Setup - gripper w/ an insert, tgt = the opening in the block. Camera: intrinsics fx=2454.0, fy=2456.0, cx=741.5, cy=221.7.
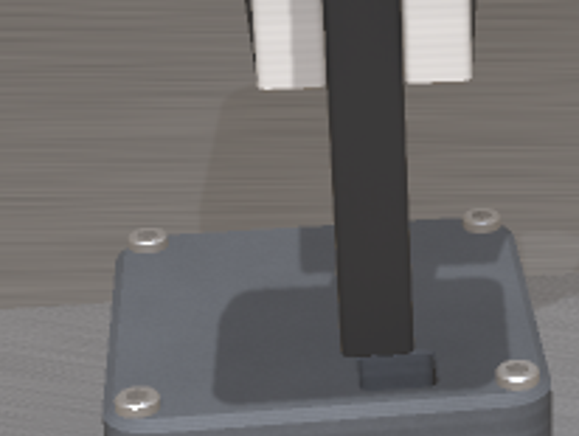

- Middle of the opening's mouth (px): (397, 370)
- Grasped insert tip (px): (376, 340)
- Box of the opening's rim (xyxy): [357, 350, 437, 390]
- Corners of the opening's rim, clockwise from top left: (357, 355), (432, 350), (437, 385), (361, 390)
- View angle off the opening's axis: 62 deg
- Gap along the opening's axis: 2.6 mm
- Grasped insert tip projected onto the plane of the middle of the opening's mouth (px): (377, 355)
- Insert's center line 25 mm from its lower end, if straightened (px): (369, 194)

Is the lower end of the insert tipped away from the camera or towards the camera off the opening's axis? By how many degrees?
0 deg

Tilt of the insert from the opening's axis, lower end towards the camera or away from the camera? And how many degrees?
0 deg

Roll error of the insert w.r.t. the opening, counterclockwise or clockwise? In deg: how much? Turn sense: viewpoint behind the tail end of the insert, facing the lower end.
1 deg clockwise

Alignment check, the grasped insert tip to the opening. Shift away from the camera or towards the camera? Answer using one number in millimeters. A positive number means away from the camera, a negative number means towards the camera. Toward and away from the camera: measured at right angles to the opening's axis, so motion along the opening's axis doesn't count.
-5.2
